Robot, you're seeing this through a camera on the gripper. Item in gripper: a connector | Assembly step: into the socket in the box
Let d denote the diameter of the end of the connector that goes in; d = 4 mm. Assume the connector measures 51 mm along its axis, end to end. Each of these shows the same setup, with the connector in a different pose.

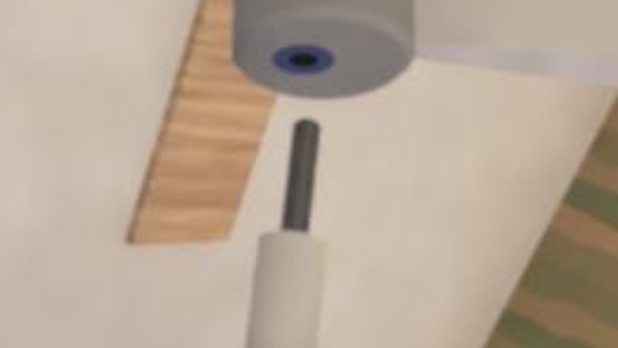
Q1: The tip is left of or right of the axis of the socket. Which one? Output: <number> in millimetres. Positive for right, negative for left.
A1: 1
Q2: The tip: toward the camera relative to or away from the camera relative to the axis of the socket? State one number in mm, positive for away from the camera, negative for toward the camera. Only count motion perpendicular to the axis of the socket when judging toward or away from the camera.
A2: -1
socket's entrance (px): (303, 59)
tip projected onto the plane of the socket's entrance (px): (308, 56)

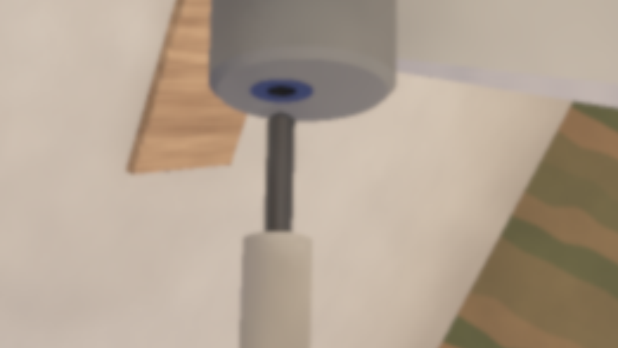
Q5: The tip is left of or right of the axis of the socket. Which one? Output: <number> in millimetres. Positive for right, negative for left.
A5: 0
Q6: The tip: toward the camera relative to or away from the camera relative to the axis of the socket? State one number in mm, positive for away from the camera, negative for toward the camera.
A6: -1
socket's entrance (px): (281, 90)
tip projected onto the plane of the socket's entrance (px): (281, 87)

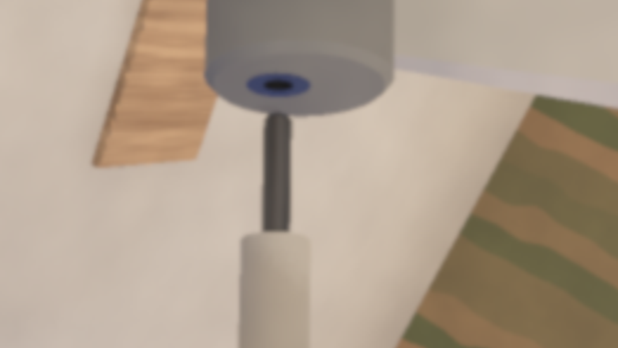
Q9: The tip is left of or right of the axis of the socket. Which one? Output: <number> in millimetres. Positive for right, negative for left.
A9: 0
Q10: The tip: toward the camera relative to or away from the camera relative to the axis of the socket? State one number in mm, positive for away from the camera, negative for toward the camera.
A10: 0
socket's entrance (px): (278, 85)
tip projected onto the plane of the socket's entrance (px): (278, 85)

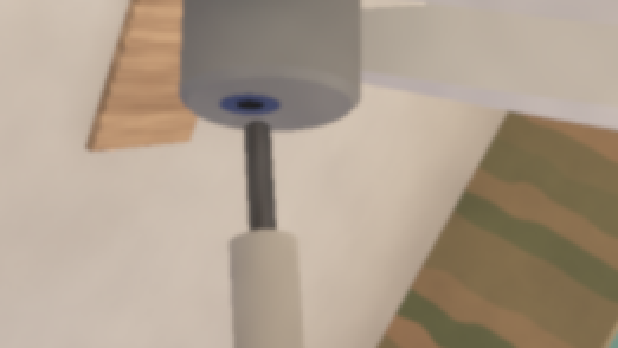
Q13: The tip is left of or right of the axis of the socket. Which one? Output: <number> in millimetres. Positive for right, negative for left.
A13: 1
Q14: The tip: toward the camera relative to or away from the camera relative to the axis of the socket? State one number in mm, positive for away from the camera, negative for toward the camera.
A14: -4
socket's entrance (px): (250, 104)
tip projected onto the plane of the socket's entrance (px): (257, 96)

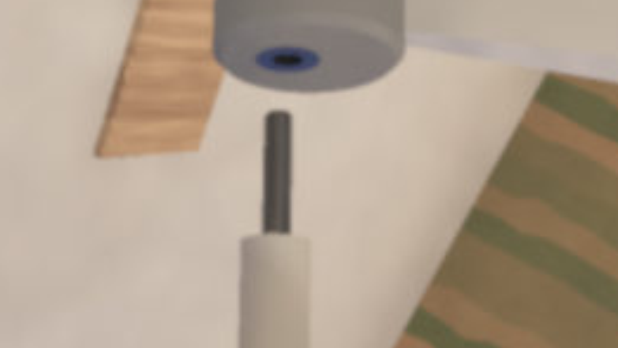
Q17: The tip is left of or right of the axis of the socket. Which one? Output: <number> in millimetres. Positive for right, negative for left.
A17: -1
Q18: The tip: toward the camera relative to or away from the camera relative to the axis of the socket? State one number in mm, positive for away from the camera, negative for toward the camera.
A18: 1
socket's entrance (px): (287, 59)
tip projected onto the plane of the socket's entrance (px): (279, 62)

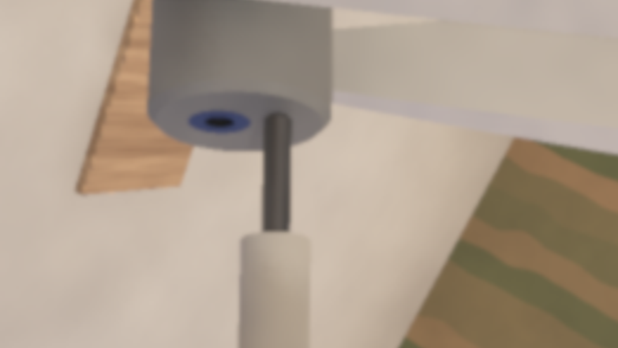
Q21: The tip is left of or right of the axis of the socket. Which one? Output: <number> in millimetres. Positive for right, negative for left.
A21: 8
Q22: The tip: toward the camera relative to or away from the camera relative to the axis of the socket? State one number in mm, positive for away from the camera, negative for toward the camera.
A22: -6
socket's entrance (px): (219, 122)
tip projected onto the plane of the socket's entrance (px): (278, 109)

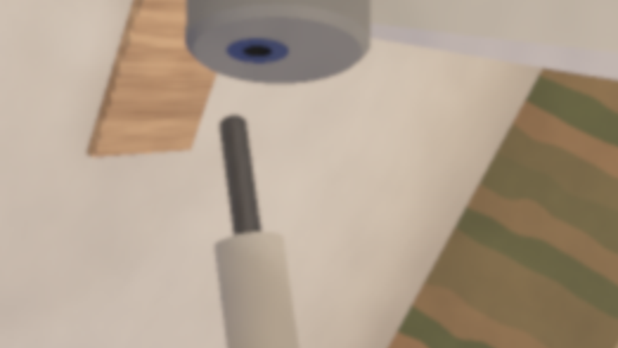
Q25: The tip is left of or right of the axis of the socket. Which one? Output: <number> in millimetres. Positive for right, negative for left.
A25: -3
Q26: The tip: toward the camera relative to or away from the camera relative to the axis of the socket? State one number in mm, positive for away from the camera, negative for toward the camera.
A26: -2
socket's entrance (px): (257, 50)
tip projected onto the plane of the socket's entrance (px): (233, 45)
